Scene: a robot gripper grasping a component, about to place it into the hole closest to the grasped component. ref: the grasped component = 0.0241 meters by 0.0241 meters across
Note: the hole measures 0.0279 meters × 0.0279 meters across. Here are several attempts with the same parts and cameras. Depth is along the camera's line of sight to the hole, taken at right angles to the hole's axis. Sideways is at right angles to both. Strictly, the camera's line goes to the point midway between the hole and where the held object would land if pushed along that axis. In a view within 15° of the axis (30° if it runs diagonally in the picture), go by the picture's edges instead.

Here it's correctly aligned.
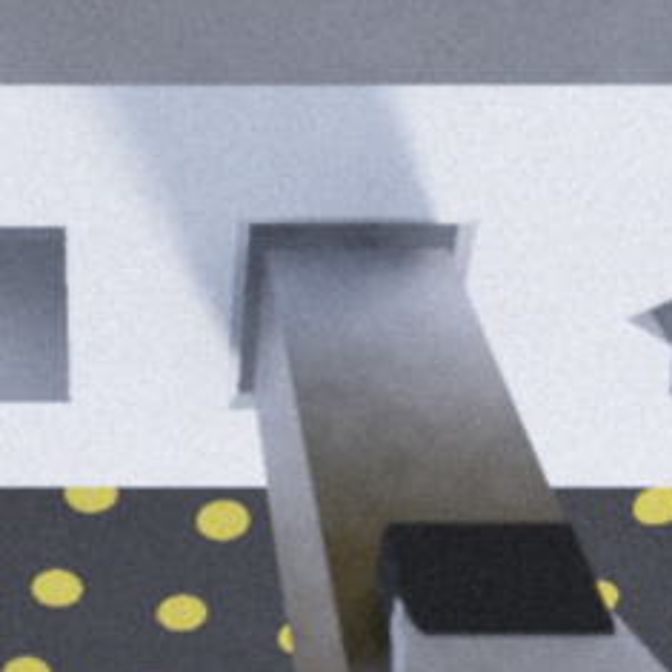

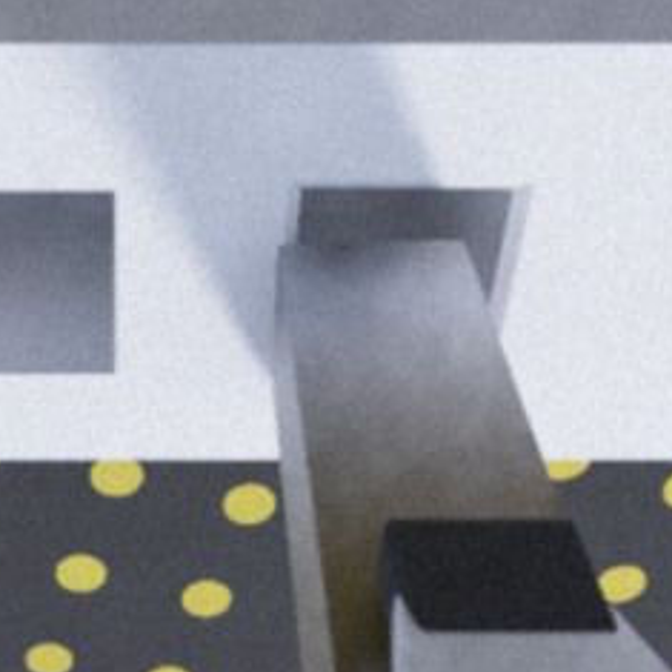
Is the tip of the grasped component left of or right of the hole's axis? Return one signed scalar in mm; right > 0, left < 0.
-5.4

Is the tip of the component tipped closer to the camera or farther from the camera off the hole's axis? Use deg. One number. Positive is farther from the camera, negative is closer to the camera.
0

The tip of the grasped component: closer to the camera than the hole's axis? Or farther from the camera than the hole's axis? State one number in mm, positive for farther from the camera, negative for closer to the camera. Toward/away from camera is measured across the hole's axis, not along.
1.9
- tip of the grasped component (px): (363, 318)
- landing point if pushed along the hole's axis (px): (360, 310)

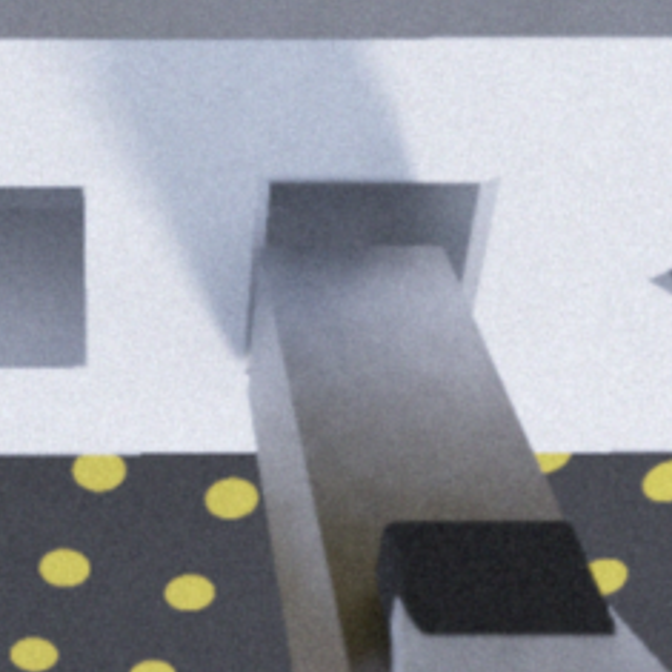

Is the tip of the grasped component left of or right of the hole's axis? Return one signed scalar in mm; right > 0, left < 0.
-4.8

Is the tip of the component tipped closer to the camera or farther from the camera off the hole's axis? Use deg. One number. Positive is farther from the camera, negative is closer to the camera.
0

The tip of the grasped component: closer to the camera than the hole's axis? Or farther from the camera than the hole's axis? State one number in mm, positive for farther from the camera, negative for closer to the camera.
3.1
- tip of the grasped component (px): (340, 322)
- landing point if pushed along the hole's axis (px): (336, 308)

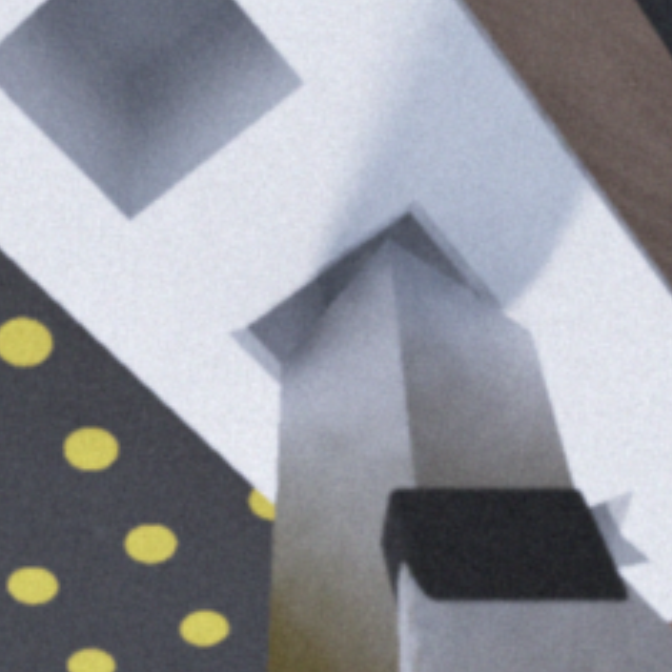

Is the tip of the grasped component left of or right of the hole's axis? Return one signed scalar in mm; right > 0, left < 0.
2.2

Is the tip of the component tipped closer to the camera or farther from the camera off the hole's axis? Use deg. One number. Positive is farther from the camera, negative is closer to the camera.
5

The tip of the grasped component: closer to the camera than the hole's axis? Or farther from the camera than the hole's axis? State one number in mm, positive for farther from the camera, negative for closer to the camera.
-1.0
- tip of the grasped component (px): (402, 347)
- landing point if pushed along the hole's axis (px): (397, 330)
